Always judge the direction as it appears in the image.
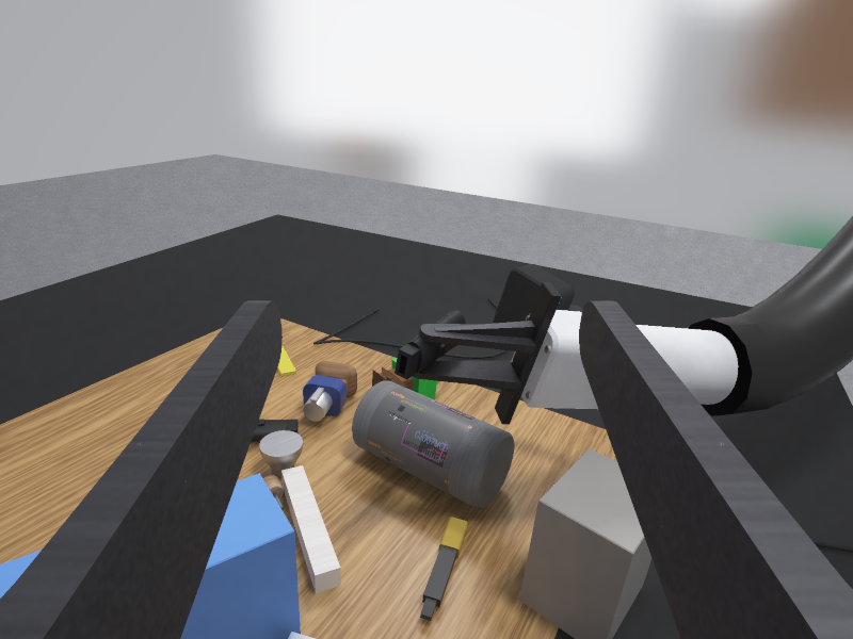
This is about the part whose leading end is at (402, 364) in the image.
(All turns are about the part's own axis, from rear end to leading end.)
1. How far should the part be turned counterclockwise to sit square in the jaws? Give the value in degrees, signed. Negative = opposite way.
-4
